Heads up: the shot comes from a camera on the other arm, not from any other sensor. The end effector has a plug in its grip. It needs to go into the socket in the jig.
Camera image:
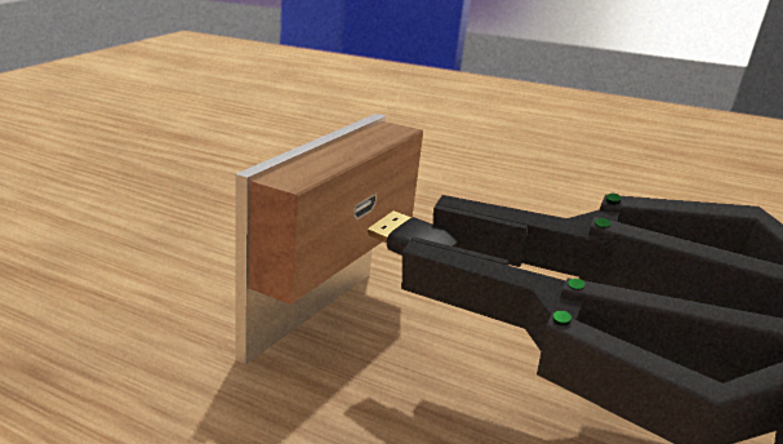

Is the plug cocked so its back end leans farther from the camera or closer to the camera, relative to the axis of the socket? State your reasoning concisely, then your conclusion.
Tip at [380, 224]
10 mm back along its center line: [402, 234]
If it were straight, that would be at [405, 232]
The difference has a component of 1.8 px closer to the camera
At about 1.13 px/mm, that's 1.8 / 1.13 = 1.6 mm
Its back end leans asin(1.6 / 10) = 9° that way, so its tip points farther from the camera
So: Closer

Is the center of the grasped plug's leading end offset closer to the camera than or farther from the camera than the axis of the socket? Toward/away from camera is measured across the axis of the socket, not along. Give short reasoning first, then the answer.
Tip at [380, 224], socket at [365, 207]
Gap along the axis ≈ 13.2 mm
Pushed straight in, it lands at [348, 215]
Its miss has a component of 13.6 px closer to the camera
Scale that way ≈ 1.22 px/mm
Offset = 13.6 / 1.22 = 11.1 mm
So: Closer

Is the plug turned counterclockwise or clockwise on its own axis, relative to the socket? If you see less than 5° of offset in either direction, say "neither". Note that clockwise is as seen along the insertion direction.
Counterclockwise

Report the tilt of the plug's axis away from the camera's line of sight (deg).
57

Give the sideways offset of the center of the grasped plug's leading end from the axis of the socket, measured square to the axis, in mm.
12.1
